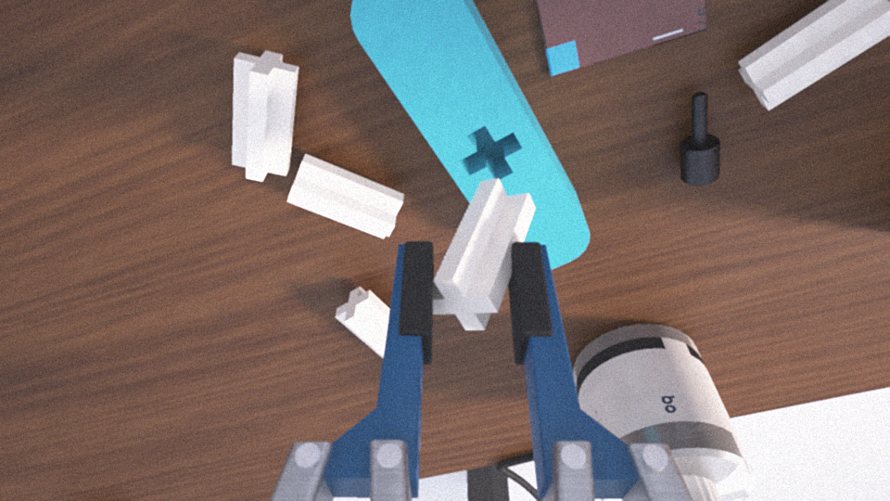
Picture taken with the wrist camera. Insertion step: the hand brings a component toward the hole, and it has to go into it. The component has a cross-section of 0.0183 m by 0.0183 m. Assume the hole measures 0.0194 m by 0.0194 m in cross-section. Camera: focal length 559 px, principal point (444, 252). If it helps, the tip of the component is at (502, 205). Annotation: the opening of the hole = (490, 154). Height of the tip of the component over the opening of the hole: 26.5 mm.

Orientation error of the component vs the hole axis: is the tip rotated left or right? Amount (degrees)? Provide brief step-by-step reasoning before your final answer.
Tip at (502, 205)
30 mm back along its center line: (469, 282)
If it were straight, that would be at (511, 273)
The difference has a component of 43.7 px left
At about 4.09 px/mm, that's 43.7 / 4.09 = 10.7 mm
Its rear end leans asin(10.7 / 30) = 21° that way, so its tip points right
So: Right, 21°
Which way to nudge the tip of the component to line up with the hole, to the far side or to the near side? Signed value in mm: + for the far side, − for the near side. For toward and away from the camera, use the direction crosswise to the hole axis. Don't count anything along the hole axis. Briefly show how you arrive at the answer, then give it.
Tip at (502, 205), hole at (490, 154)
Gap along the axis ≈ 26.5 mm
Pushed straight in, it lands at (495, 159)
Its miss has a component of 5.5 px to the far side
Scale that way ≈ 2.78 px/mm
Offset = 5.5 / 2.78 = 2.0 mm
So: -2.0
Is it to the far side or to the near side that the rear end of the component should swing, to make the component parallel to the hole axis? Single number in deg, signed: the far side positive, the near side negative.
-6
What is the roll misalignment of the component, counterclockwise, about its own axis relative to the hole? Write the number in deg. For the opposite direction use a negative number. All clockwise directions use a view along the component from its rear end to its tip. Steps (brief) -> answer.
Across its tip, its midline runs from (474, 209) to (532, 200)
Matched to the hole, that would run from (475, 211) to (530, 198)
So it's rolled about 5° clockwise
So: -5
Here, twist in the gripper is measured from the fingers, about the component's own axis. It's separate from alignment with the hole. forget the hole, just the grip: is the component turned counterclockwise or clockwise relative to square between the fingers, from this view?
counterclockwise
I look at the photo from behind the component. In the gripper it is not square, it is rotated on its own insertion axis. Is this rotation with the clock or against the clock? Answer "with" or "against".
against
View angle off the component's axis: 44°
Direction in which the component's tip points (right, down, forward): [0.34, -0.70, 0.63]
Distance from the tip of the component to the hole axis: 2.4 mm
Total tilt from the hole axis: 22°
